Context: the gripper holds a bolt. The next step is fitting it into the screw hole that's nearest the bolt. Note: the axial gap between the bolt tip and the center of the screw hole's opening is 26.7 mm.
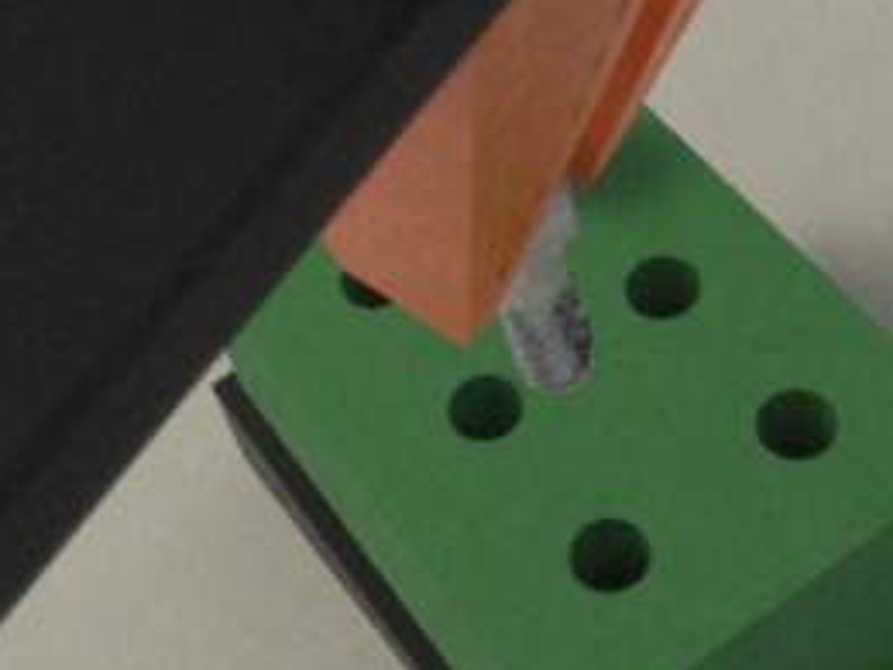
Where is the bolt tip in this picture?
[556, 357]
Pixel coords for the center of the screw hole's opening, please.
[609, 555]
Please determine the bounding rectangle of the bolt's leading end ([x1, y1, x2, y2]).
[517, 323, 595, 392]
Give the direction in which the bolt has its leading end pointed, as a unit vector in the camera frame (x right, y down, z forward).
[0.29, 0.56, 0.78]
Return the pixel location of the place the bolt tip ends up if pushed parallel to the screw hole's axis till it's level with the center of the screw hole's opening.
[609, 555]
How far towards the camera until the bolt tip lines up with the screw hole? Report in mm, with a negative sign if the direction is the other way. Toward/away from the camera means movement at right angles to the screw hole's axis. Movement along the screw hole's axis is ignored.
0.0
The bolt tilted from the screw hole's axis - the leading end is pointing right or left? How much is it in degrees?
2.3° right
